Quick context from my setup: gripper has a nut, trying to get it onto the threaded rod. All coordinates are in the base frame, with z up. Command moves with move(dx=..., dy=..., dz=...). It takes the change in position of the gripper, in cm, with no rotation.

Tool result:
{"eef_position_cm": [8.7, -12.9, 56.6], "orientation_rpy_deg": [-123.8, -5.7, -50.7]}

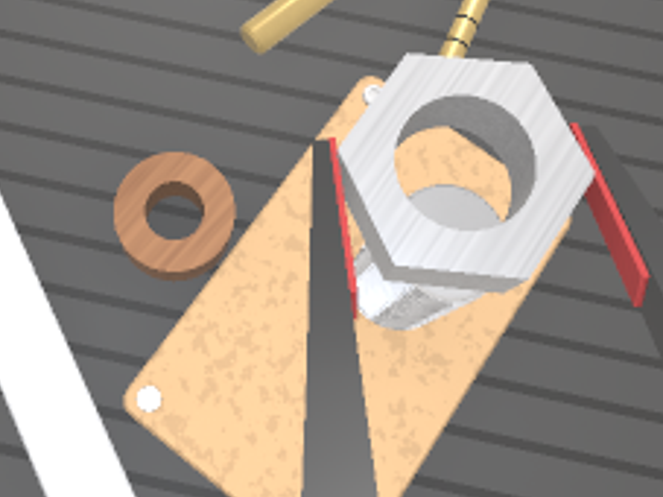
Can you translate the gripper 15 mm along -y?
move(dx=0.0, dy=-1.5, dz=0.0)
